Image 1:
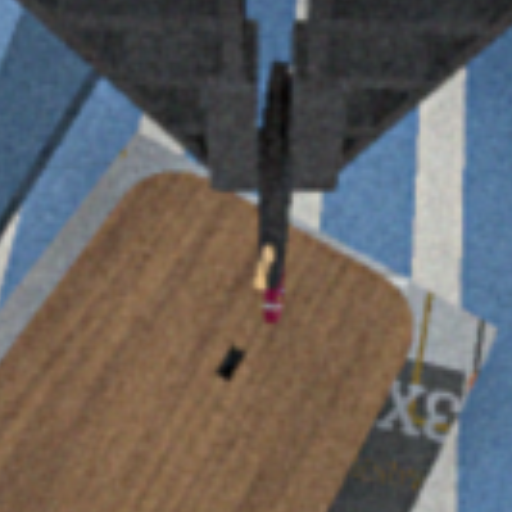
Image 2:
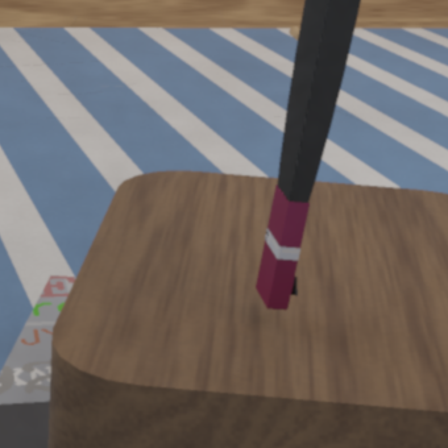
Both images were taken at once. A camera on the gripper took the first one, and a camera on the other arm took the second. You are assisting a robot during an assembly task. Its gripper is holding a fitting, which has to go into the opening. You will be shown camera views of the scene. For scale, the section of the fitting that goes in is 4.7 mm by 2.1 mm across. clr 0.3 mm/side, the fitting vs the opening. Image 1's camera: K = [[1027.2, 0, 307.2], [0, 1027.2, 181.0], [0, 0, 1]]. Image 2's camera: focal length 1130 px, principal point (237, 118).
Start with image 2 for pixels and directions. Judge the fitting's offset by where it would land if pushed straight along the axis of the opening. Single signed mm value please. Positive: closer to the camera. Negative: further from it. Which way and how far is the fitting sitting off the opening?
9.8
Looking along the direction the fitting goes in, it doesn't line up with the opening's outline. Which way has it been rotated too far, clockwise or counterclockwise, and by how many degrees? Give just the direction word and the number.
counterclockwise 16
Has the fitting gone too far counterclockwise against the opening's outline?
Yes
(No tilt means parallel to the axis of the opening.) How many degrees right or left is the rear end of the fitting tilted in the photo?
6° right.
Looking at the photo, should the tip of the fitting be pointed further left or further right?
It should be pointed further right.
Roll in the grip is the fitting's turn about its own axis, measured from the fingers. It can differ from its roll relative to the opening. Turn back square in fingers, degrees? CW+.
-13°
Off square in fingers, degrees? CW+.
+13°
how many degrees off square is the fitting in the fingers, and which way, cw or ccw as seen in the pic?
13° cw
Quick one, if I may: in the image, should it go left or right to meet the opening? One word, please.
right
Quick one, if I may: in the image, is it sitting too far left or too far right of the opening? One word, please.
left
